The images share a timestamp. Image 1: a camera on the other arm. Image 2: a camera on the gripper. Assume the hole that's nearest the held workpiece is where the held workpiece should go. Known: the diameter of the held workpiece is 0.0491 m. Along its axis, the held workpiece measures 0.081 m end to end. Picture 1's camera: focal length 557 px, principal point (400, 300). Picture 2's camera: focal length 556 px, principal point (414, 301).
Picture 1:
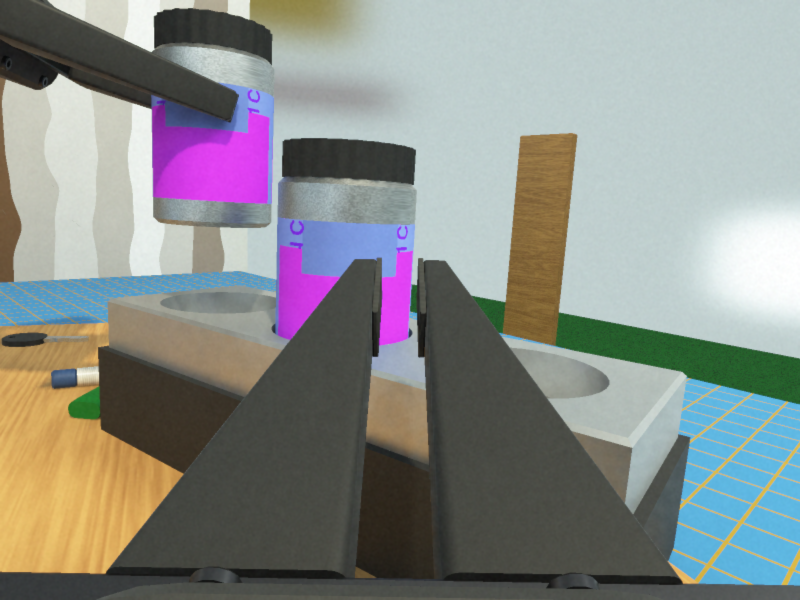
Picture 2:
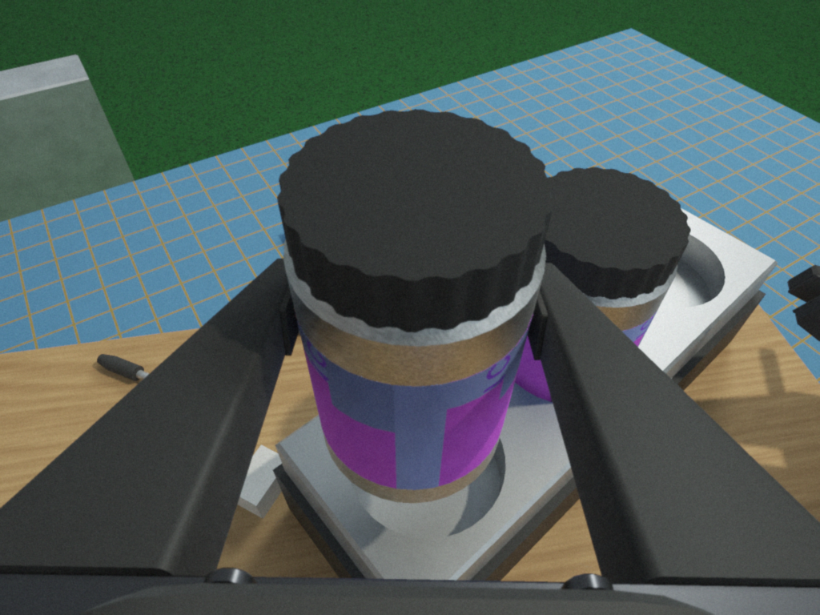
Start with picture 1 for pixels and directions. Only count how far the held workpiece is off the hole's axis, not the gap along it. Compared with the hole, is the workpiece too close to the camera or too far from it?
Too far

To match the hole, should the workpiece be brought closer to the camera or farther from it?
Closer

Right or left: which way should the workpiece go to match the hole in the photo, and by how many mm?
Right, 4.1 mm
